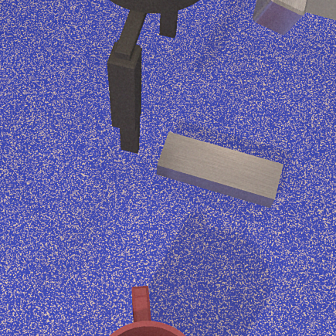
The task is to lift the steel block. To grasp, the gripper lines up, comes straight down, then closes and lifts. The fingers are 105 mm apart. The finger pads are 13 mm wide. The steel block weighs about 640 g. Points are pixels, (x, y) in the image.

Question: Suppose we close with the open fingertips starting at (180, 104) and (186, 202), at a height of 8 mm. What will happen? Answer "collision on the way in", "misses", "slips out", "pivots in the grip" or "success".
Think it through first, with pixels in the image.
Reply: Way in: clear.
The fingers overlap it by 12 mm from their tips.
Width at the pads: 45 mm
Once gripped, the pads press on it about 20° from head-on.
Weight: about 640 g
Center of mass: (218, 169), 34 mm horizontally from the middle of where it's gripped
That's more twist than the pads can resist.
Answer: pivots in the grip
